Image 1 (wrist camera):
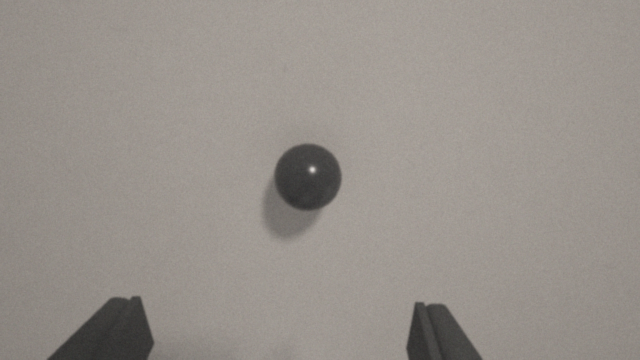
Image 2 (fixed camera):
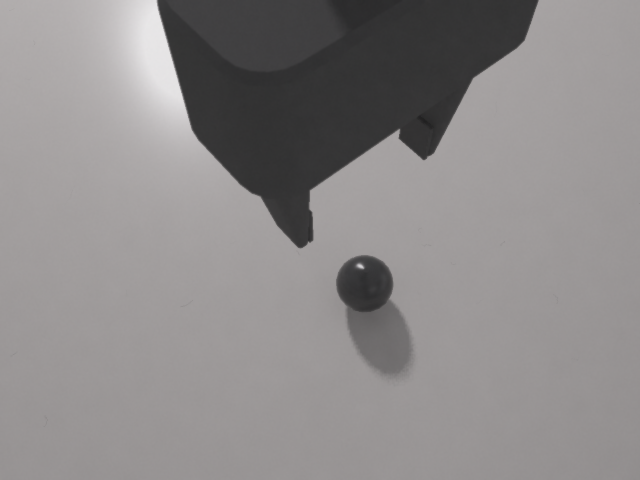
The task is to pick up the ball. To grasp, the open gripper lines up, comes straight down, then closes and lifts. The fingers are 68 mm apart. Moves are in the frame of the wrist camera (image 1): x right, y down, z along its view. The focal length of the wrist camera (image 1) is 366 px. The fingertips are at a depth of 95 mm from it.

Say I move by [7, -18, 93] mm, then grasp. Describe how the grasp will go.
A finger catches its edge, and pushes it aside.

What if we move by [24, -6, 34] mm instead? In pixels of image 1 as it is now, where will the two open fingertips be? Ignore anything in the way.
[260, 267] and [452, 270]

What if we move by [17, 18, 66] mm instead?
[257, 303] and [411, 306]

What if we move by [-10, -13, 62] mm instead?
[192, 235] and [350, 238]
